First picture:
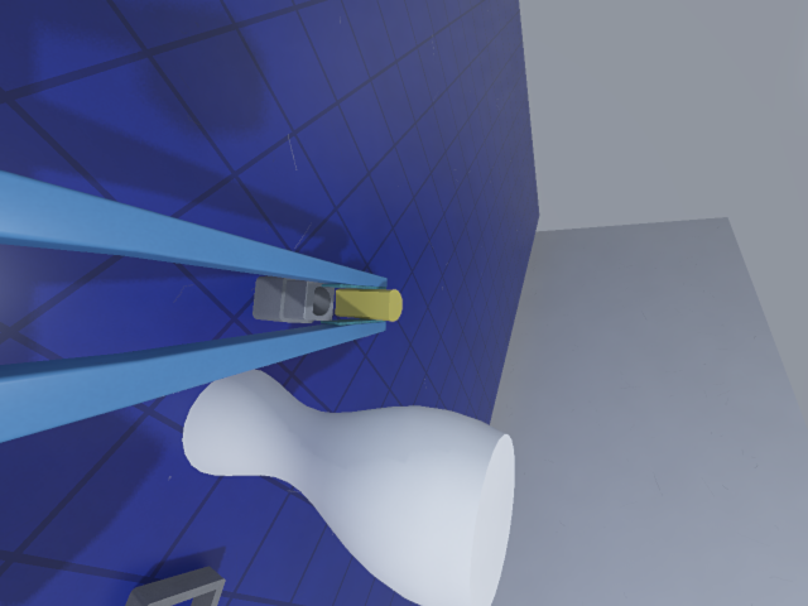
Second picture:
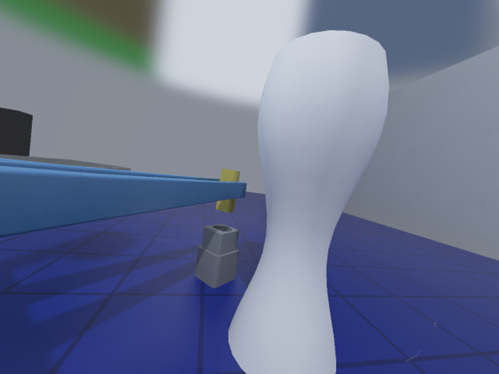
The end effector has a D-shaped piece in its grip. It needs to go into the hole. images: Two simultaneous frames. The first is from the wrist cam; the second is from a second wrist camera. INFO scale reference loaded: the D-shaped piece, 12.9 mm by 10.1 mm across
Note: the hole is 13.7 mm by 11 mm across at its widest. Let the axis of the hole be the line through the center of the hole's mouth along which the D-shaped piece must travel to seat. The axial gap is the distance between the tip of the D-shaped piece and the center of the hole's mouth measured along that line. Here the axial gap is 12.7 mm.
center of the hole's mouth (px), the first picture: (320, 301)
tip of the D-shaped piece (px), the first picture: (341, 302)
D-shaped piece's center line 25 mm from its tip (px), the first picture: (387, 305)
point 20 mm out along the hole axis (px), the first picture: (353, 302)
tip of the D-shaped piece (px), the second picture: (224, 210)
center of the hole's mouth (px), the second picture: (222, 228)
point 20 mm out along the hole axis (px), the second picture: (226, 200)
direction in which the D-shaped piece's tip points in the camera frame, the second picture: [-0.15, 0.99, 0.06]
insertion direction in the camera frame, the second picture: [-0.15, 0.99, 0.05]
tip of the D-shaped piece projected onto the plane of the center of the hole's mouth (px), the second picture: (222, 228)
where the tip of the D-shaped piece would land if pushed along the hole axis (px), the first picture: (321, 301)
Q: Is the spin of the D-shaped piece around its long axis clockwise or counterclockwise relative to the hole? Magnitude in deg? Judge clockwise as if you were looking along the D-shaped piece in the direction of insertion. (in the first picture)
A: counterclockwise, 5 degrees
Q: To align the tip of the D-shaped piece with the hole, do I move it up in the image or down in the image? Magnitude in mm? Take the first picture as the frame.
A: 0 mm
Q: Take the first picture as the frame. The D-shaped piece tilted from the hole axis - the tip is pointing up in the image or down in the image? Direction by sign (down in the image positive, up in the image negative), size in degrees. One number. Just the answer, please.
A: -1
